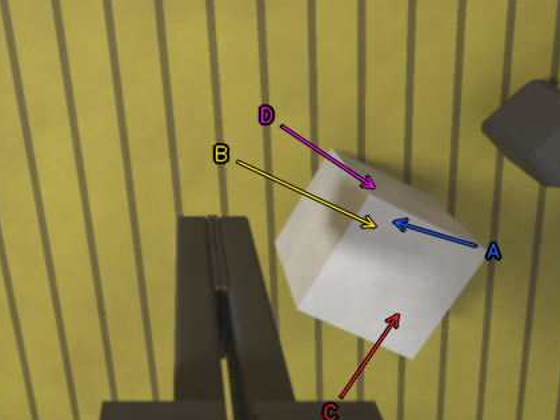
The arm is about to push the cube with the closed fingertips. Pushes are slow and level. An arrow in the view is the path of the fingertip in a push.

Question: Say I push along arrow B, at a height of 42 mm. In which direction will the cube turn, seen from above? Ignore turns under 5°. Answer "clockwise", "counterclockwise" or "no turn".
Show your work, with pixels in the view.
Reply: The push goes from (238, 161) to (374, 226).
In the view, it goes mostly right.
The center of mass is at (369, 246). Projected to the push's height, it's at (378, 260).
The push's line passes above the center of mass.
Pushing right, above the center of mass, turns it clockwise.
Answer: clockwise
